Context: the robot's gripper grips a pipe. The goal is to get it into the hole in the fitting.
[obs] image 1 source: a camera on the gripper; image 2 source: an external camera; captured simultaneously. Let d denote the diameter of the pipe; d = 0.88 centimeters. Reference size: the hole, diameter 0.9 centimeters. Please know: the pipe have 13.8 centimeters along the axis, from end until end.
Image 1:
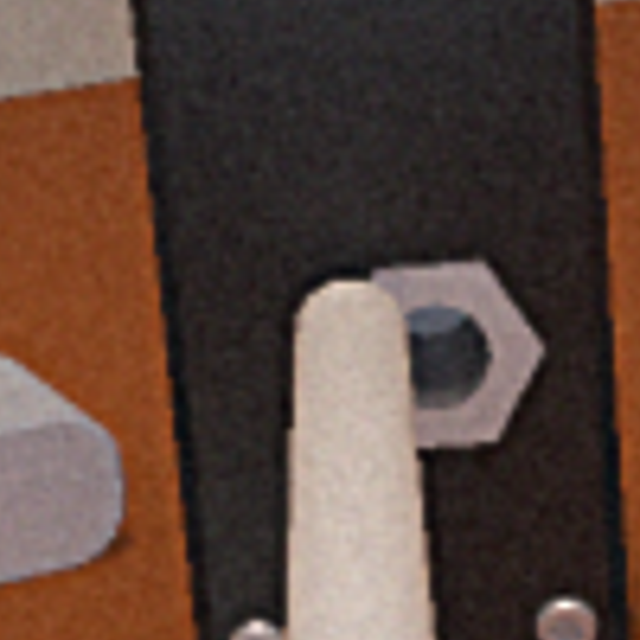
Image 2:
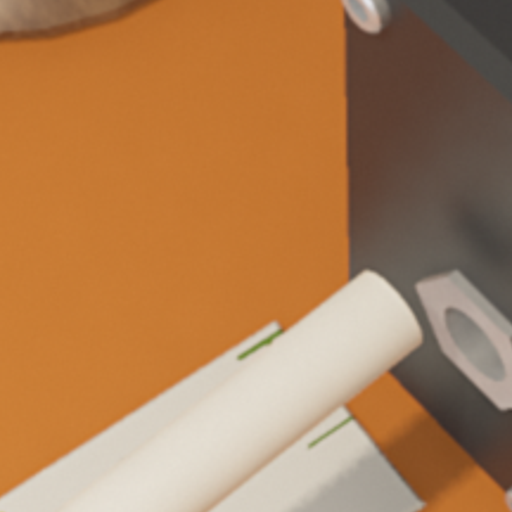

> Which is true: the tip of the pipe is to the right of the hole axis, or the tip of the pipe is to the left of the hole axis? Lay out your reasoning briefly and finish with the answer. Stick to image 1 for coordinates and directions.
Leading end at [350, 332], hole at [436, 357]
Gap along the axis ≈ 4.9 mm
Pushed straight in, it lands at [350, 316]
Its miss has a component of 82.4 px to the left
Scale that way ≈ 12.3 px/mm
Offset = 82.4 / 12.3 = 6.7 mm
=> Left
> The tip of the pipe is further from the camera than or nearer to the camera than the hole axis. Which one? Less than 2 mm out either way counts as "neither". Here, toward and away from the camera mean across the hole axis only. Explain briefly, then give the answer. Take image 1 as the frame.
Image 1: leading end at [350, 332], hole at [436, 357]
Image 2: leading end at [391, 308], hole at [474, 344]
Let g be the gap along the axis, d the offset away from image 1's camera, and s the offset to the right in image 1
s ≈ -6.7 mm
In image 1 it looks -2.8 mm out along the axis: 0.28 g + 0.96 d + 0.05 s = -2.8
In image 2 it looks 4.1 mm out along the axis: 0.94 g + 0.32 d - 0.11 s = 4.1
Solving: g = 4.9 mm, d = -4.0 mm
=> Nearer
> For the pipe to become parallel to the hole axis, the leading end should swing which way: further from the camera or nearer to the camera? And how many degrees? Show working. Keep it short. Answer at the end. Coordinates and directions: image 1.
Leading end at [350, 332]
50 mm back along its center line: [357, 579]
If it were straight, that would be at [354, 550]
The difference has a component of 29.3 px further from the camera
At about 15.05 px/mm, that's 29.3 / 15.05 = 1.9 mm
Its back end leans asin(1.9 / 50) = 2° that way, so its leading end points nearer to the camera
=> Further, 2°
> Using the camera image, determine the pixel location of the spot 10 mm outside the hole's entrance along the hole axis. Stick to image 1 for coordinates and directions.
[440, 393]
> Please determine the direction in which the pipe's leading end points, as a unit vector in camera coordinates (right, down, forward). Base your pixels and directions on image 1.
[0.04, -0.33, 0.94]
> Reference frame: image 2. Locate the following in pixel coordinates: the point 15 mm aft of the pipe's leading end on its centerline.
[271, 402]
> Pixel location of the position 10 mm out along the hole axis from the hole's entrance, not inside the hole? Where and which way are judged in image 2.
[397, 405]
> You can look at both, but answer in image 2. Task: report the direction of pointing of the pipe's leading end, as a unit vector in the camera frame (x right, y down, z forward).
[0.75, -0.59, 0.31]
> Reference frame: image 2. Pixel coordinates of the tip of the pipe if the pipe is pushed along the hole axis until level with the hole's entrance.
[430, 278]
